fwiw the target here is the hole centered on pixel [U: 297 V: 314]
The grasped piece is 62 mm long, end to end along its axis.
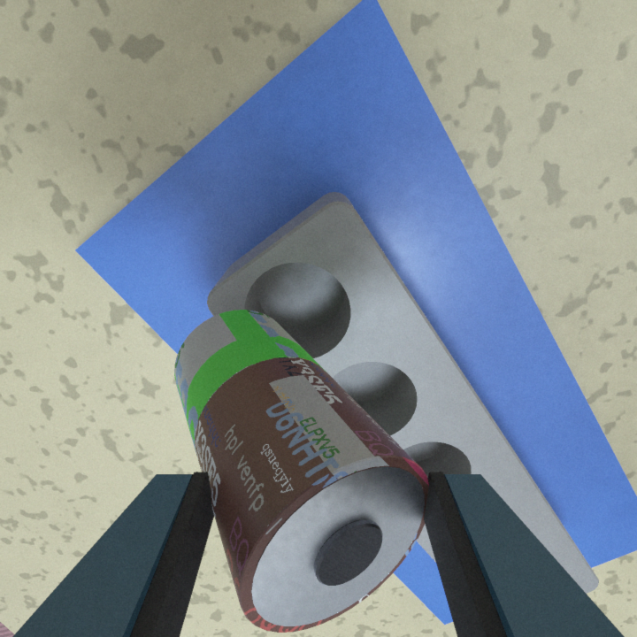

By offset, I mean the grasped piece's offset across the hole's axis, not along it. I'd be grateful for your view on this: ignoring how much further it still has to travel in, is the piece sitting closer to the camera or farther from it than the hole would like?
farther
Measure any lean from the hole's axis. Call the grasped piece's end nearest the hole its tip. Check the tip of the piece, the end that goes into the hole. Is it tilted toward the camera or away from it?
Away from it
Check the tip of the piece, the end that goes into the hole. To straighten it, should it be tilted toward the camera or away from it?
Toward the camera
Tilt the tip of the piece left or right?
Right
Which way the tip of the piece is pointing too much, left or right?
It points too much to the left.
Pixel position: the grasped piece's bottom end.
(236, 364)
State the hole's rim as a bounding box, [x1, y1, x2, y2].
[244, 262, 350, 360]
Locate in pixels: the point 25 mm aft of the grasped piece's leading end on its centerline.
(266, 414)
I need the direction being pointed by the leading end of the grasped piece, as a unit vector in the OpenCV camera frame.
[-0.45, -0.36, 0.82]
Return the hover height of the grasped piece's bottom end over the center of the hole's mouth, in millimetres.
17.4
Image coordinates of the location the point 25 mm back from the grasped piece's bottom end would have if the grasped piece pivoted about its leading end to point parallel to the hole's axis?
(213, 421)
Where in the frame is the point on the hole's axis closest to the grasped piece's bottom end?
(294, 339)
